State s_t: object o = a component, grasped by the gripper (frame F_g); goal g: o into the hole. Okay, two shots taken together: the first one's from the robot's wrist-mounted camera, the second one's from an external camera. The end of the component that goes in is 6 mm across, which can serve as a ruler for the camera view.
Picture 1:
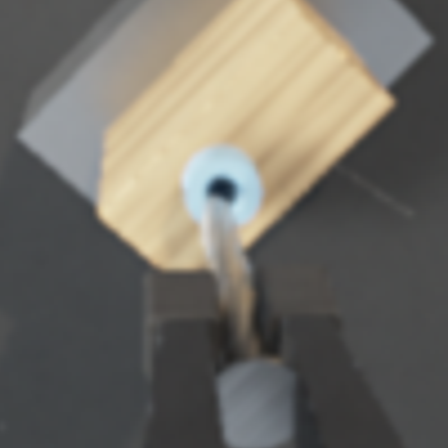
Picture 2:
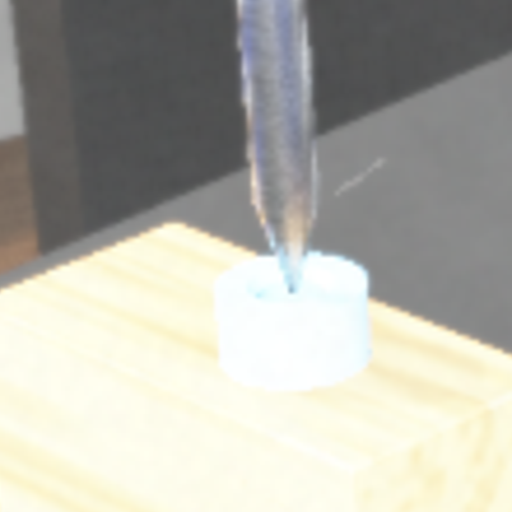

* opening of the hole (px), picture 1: [223, 194]
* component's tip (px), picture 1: [213, 197]
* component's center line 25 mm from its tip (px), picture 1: [224, 251]
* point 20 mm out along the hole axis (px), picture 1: [232, 237]
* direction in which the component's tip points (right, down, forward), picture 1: [-0.04, -0.30, 0.95]
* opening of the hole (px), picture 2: [290, 284]
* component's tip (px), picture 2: [293, 290]
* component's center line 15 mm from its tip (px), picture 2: [281, 136]
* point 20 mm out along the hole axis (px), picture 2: [274, 78]
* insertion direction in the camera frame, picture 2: [0.04, 0.86, 0.51]
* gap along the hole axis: 0.2 mm
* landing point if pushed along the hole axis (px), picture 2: [294, 292]
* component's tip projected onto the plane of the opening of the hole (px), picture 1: [213, 196]
